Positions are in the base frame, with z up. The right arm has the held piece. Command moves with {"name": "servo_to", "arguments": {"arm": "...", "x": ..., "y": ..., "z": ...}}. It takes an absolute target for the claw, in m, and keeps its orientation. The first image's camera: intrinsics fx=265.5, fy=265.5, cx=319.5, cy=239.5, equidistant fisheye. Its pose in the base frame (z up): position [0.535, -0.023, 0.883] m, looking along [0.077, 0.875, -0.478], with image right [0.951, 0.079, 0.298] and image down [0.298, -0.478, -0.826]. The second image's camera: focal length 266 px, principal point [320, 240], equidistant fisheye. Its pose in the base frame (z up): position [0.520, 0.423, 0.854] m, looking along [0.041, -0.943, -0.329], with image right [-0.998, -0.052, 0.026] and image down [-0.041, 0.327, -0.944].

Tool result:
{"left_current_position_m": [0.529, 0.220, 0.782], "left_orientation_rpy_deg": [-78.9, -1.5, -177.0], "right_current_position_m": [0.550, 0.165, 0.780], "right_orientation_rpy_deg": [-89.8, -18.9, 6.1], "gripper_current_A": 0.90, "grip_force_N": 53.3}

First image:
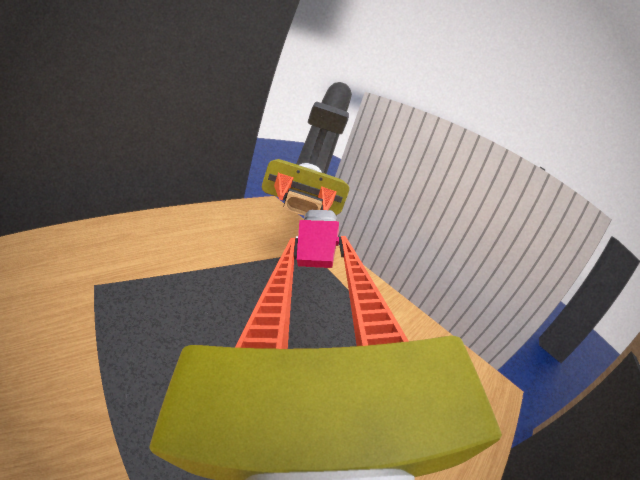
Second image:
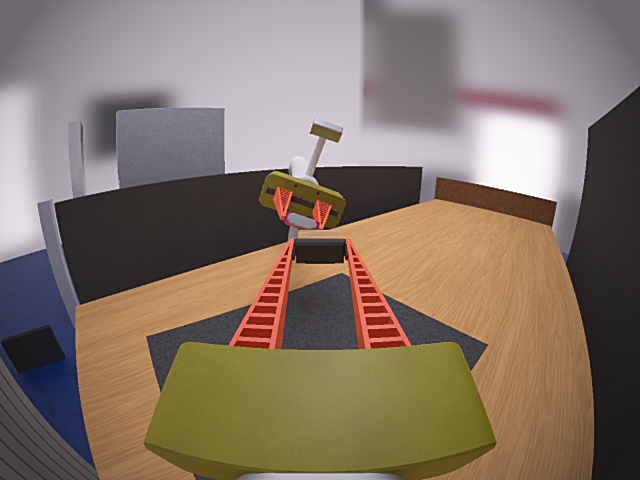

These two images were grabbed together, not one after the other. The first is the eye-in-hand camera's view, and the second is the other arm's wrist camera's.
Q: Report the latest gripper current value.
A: 0.90 A

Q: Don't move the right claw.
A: {"name": "servo_to", "arguments": {"arm": "right", "x": 0.550, "y": 0.165, "z": 0.780}}

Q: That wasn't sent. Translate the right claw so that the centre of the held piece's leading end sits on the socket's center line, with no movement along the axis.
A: {"name": "servo_to", "arguments": {"arm": "right", "x": 0.534, "y": 0.163, "z": 0.776}}
